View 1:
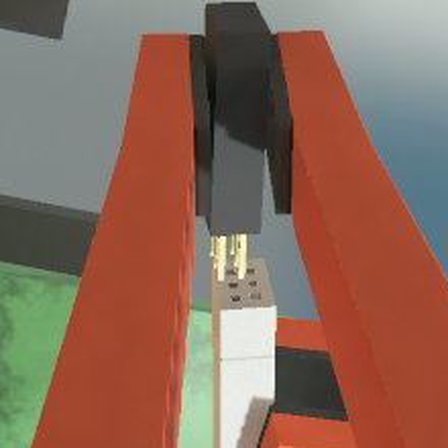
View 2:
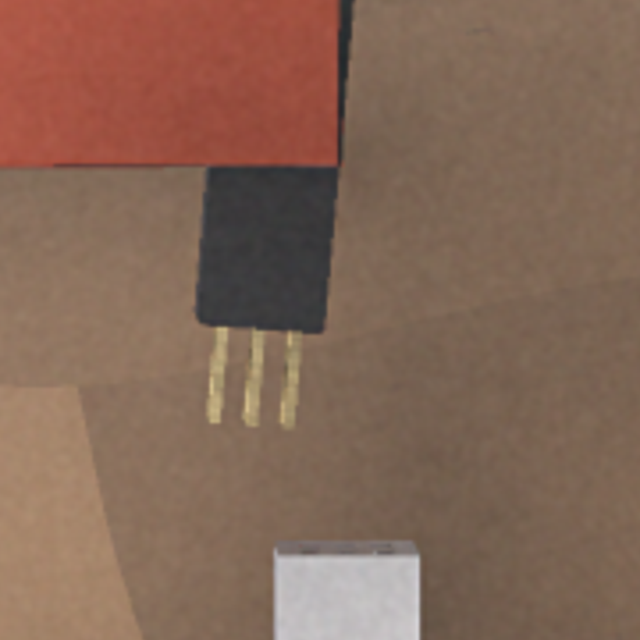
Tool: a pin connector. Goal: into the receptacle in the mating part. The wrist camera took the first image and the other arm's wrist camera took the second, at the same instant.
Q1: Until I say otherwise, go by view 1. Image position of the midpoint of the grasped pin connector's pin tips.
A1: (226,265)
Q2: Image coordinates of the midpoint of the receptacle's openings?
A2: (243,283)
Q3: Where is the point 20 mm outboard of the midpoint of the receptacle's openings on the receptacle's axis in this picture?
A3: (243,153)
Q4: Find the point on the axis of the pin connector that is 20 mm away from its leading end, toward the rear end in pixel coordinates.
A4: (233,118)
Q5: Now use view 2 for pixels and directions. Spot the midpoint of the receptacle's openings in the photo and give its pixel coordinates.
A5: (346,547)
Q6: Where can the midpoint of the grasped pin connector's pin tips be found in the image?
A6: (250,422)
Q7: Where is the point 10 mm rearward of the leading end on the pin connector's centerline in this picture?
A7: (262,277)
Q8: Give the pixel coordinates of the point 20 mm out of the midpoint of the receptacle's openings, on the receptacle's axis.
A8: (348,253)
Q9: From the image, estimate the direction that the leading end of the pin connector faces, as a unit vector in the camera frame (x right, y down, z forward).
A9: [-0.08, 0.98, 0.20]
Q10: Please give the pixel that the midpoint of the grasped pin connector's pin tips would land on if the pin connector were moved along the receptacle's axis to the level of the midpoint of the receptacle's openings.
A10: (249,541)
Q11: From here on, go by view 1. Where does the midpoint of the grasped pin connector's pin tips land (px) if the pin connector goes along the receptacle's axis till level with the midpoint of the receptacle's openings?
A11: (226,319)
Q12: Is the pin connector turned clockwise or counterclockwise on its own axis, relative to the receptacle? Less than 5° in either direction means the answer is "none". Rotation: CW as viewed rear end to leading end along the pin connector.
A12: none
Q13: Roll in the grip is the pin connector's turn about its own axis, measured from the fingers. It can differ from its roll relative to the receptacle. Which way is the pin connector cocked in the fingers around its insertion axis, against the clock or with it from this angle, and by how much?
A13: Against the clock, 8°
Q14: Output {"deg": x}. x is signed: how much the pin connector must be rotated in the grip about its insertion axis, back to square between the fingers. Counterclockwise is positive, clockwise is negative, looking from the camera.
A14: {"deg": -8}
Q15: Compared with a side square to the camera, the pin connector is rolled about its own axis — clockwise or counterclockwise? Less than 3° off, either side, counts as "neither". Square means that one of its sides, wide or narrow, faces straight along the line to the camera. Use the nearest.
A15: counterclockwise
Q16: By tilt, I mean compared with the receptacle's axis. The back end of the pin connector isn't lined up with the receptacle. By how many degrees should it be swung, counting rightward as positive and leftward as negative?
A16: -2°
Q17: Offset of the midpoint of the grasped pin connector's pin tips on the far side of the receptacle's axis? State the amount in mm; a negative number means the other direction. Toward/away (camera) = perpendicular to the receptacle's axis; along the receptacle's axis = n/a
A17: -7
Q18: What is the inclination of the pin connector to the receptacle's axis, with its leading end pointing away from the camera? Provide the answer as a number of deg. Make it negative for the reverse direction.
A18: -5
